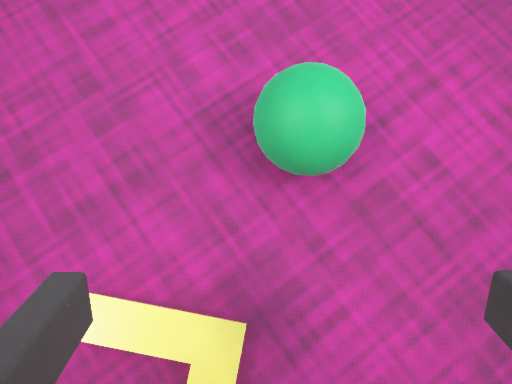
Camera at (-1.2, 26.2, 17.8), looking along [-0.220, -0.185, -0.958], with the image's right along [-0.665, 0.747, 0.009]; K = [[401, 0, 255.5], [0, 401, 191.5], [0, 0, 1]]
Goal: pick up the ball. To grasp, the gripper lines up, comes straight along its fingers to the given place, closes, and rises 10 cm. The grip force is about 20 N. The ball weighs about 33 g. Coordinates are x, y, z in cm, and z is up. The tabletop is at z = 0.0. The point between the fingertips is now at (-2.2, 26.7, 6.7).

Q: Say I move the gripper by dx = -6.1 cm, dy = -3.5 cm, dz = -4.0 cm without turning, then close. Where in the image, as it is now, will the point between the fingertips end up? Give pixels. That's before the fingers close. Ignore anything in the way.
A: (312, 128)

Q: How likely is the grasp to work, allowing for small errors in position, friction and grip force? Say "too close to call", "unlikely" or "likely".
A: too close to call
